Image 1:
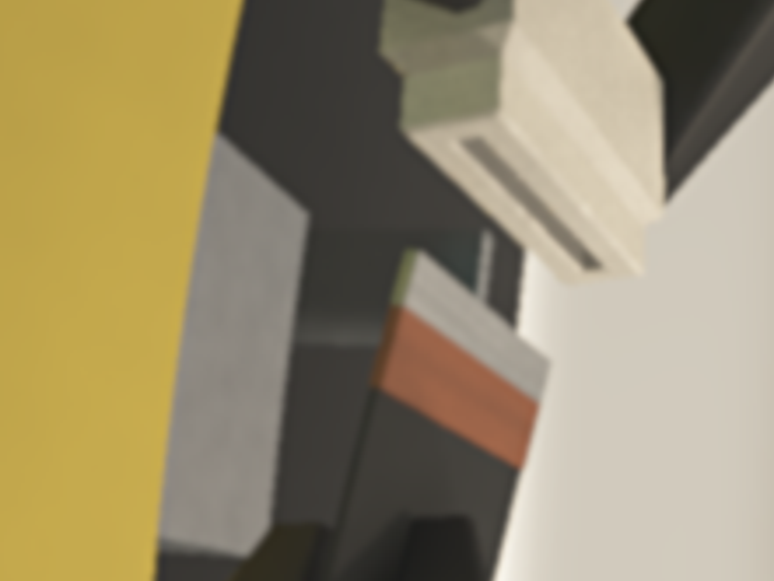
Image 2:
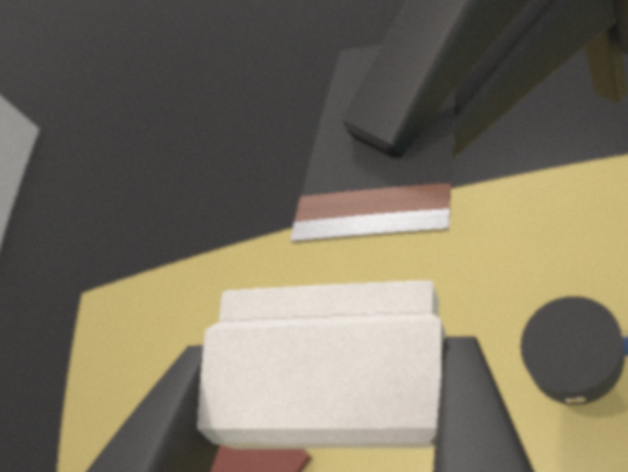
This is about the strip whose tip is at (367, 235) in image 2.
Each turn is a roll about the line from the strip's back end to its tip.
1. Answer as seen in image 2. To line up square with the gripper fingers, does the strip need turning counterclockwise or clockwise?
Counterclockwise

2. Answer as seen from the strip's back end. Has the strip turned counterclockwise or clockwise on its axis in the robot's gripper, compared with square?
Counterclockwise
